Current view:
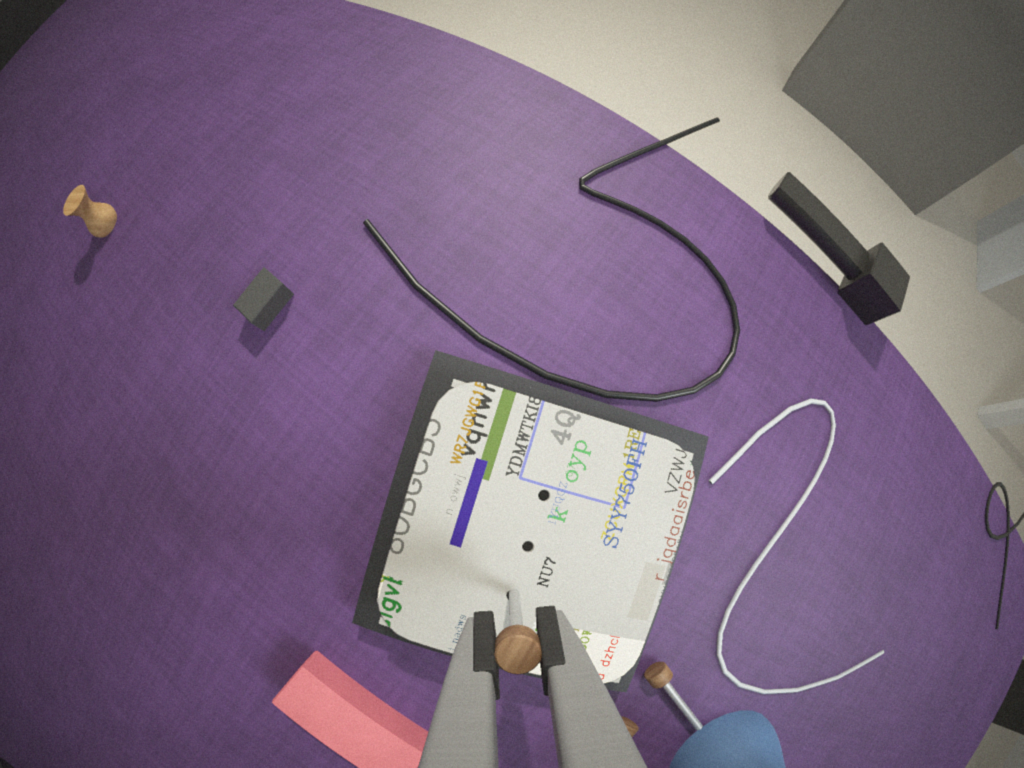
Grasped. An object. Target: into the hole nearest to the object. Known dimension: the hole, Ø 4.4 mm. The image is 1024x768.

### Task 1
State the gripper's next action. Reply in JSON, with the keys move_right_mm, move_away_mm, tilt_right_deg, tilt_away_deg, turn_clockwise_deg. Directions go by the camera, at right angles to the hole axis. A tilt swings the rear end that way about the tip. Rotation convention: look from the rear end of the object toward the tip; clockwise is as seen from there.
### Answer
{"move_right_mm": -1.1, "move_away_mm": 1.4, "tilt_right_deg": 3, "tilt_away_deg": -1, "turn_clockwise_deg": 0}
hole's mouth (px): [511, 596]
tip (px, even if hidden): [514, 593]
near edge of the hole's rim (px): [510, 590]
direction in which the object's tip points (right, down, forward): [-0.02, 0.13, 0.99]
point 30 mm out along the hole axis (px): [517, 624]
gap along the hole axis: 1.7 mm
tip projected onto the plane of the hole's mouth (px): [514, 592]
